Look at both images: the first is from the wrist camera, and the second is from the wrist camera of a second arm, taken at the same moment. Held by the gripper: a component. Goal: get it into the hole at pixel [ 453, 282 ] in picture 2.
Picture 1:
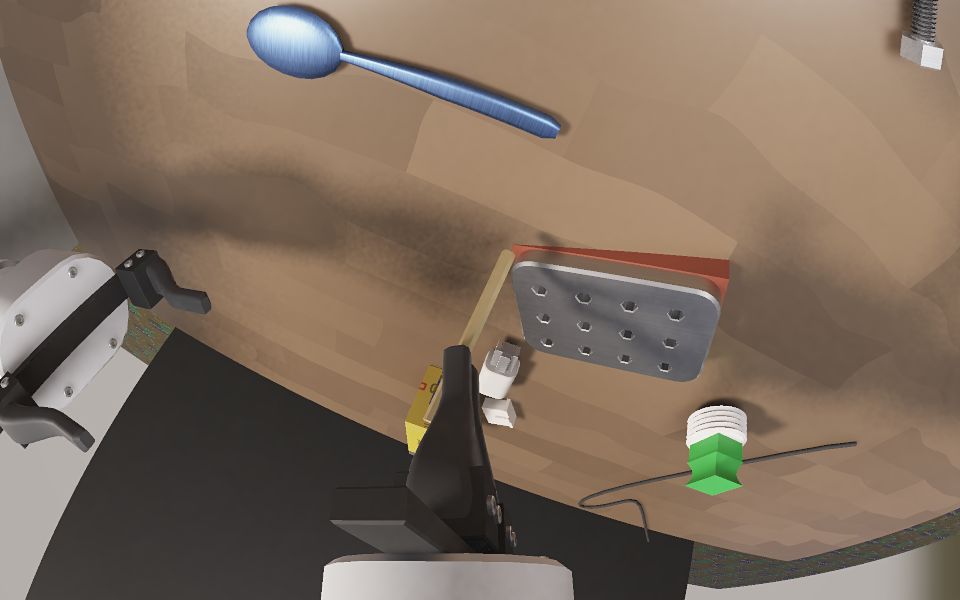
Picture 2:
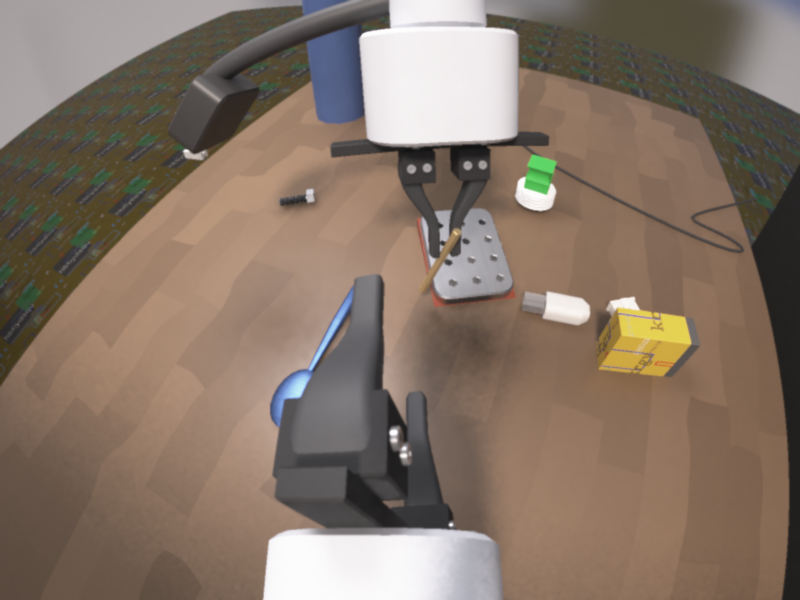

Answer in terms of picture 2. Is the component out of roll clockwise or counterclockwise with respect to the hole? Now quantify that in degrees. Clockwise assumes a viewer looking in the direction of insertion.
Can't tell exactly from this view: probably between 33 degrees clockwise and 4 degrees clockwise. I'd look again from closer, or from another side.
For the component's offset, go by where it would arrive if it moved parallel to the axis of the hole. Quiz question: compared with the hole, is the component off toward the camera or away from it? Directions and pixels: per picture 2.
Toward it
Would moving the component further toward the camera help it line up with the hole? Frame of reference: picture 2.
No
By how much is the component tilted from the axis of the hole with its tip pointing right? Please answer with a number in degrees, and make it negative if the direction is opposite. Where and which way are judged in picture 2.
-16
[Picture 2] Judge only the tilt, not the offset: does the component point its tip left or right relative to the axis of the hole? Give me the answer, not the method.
Left
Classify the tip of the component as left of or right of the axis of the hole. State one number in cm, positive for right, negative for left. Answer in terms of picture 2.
-2.06
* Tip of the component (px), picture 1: x=509, y=252
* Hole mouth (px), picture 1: x=539, y=290
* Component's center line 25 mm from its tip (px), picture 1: x=481, y=313
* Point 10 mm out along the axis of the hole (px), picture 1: x=531, y=309
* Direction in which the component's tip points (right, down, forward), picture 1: [0.41, -0.86, 0.31]
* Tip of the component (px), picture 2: x=421, y=290
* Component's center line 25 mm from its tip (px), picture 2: x=433, y=270
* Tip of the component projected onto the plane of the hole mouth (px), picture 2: x=421, y=294
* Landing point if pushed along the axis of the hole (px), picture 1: x=514, y=243
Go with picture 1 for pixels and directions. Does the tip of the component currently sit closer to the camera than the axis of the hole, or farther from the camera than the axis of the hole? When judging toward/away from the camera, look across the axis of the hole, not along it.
Closer
